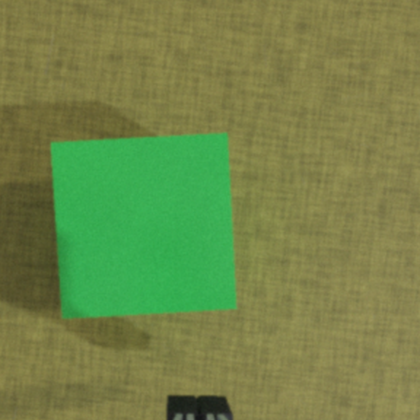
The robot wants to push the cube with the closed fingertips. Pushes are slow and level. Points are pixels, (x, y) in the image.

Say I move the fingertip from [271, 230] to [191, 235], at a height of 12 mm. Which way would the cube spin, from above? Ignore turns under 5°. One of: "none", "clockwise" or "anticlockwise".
none
